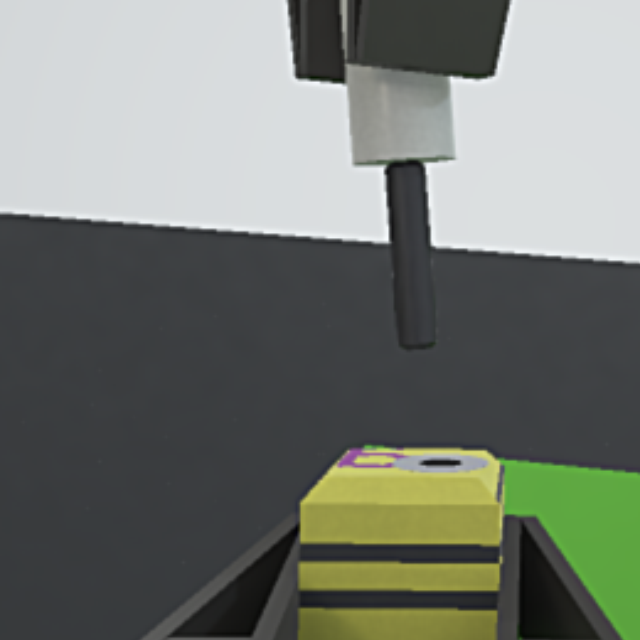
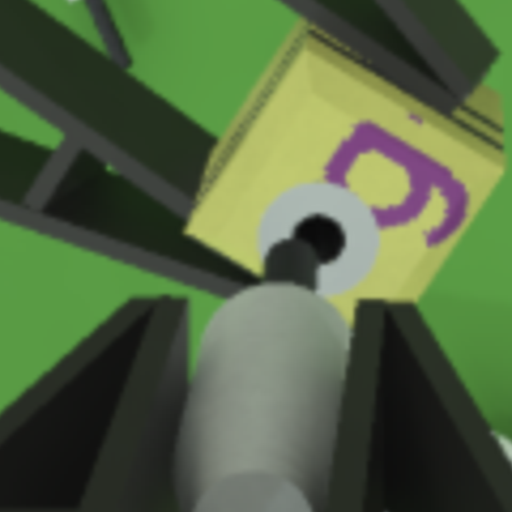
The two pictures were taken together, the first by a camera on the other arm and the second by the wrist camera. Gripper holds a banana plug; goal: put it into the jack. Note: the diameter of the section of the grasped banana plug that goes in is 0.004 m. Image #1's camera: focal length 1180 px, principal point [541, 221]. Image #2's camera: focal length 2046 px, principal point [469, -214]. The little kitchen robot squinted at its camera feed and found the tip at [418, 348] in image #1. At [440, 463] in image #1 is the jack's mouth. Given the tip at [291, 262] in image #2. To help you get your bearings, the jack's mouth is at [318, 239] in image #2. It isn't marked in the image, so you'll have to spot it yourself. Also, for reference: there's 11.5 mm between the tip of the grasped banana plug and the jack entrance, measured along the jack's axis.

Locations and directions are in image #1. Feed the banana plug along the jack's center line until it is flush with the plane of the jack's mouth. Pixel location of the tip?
[416, 468]

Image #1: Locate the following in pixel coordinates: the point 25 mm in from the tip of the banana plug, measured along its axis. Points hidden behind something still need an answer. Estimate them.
[399, 89]

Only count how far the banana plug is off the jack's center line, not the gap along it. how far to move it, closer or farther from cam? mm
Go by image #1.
farther, 2.4 mm

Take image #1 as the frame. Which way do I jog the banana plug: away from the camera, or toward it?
away

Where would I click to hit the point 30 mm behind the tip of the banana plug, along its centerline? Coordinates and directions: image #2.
[266, 440]

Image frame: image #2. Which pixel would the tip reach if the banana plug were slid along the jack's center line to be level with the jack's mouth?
[304, 201]

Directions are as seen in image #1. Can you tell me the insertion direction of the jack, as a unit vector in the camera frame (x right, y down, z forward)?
[-0.01, 1.00, -0.02]

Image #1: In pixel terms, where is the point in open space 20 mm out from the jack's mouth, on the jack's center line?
[443, 259]

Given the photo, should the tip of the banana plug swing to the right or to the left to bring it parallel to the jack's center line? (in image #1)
Left

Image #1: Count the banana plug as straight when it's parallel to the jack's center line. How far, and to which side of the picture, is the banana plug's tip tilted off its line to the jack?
5° to the right

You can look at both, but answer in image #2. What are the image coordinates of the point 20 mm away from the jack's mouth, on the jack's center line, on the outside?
[297, 358]
